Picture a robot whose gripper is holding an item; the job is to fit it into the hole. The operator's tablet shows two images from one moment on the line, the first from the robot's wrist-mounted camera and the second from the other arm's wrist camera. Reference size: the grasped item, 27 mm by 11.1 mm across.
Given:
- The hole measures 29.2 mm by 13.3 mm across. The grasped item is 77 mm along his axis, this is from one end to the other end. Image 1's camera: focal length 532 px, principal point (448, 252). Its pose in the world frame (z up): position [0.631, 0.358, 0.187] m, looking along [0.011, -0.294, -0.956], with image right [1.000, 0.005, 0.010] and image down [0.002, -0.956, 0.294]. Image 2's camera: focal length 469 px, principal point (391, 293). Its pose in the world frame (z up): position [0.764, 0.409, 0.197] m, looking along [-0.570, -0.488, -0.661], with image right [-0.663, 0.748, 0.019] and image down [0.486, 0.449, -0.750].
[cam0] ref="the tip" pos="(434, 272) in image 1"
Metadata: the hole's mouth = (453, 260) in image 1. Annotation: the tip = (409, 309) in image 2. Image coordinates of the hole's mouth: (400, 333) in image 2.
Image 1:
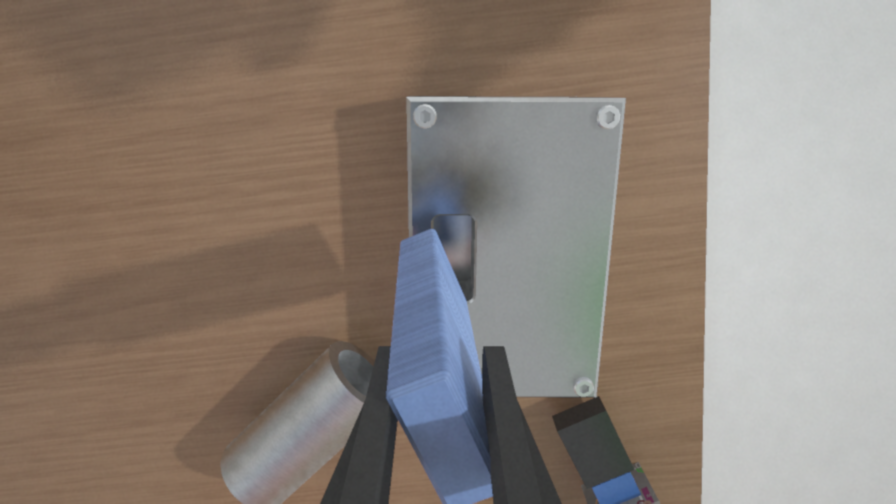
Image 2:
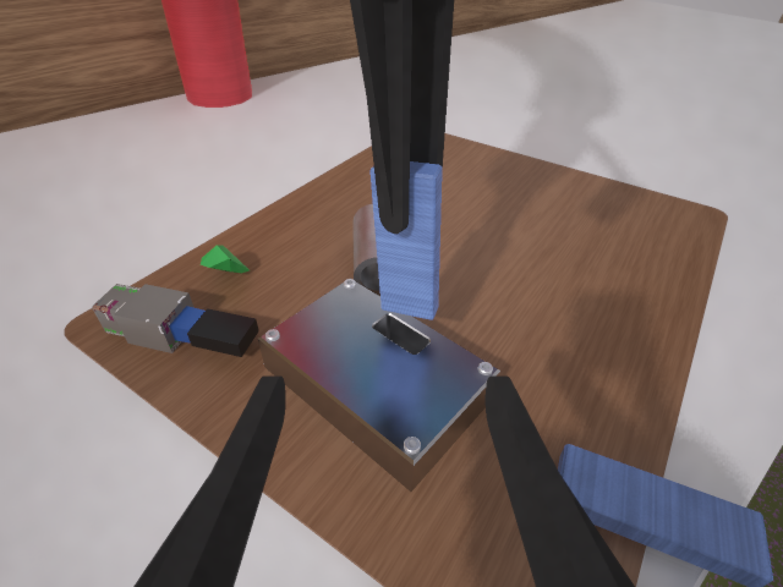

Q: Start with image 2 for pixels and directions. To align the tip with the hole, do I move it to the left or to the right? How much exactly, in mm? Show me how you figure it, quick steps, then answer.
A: Tip at (409, 309), hole at (400, 333)
Gap along the axis ≈ 12.7 mm
Pushed straight in, it lands at (408, 326)
Its miss has a component of 7.5 px to the right
Scale that way ≈ 1.94 px/mm
Offset = 7.5 / 1.94 = 3.9 mm
=> Left, 3.9 mm
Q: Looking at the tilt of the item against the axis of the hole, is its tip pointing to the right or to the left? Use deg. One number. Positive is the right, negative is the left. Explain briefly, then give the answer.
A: Tip at (409, 309)
30 mm back along its center line: (408, 261)
If it were straight, that would be at (412, 261)
The difference has a component of 4.2 px to the left
At about 2.18 px/mm, that's 4.2 / 2.18 = 1.9 mm
Its tail end leans asin(1.9 / 30) = 4° that way, so its tip points to the right
=> 4
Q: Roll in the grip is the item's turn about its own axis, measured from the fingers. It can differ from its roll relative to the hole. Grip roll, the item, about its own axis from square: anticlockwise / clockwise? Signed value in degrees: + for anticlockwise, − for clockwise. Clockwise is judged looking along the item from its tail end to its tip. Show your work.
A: Across its tip, its midline runs from (386, 304) to (433, 313)
Square in the fingers, that would run from (391, 298) to (429, 320)
So it's rolled about 22° anticlockwise
=> 22
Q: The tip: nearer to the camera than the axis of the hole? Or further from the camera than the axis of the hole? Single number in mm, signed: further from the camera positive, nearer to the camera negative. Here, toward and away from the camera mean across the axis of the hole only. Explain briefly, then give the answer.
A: Image 2: tip at (409, 309), hole at (400, 333)
Image 1: tip at (434, 272), hole at (453, 260)
Let g be the gap along the axis, d the offset away from image 2's camera, and s the offset to the right in image 2
s ≈ 3.9 mm
In image 2 it looks 12.2 mm out along the axis: 0.69 g + 0.72 d - 0.01 s = 12.2
In image 1 it looks -6.1 mm across the axis (right is positive): -0.83 d - 0.56 s = -6.1
Solving: g = 12.8 mm, d = 4.7 mm
=> 4.7
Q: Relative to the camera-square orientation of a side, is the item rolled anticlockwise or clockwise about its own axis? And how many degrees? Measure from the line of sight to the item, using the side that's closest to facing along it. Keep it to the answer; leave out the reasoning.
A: Clockwise, 19 degrees
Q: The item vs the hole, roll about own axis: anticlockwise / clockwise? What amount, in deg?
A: Anticlockwise, 22 degrees
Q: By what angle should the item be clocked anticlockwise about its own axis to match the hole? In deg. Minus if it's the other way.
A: -22
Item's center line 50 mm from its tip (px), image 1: (441, 361)
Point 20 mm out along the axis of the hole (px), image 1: (455, 281)
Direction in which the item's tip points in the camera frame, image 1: [-0.05, -0.34, 0.94]
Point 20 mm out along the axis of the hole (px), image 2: (402, 304)
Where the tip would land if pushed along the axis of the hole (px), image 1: (434, 259)
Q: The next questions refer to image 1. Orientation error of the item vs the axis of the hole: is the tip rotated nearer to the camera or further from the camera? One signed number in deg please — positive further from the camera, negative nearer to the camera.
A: -3
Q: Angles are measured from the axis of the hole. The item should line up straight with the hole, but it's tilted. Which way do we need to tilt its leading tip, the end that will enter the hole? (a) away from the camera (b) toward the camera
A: a
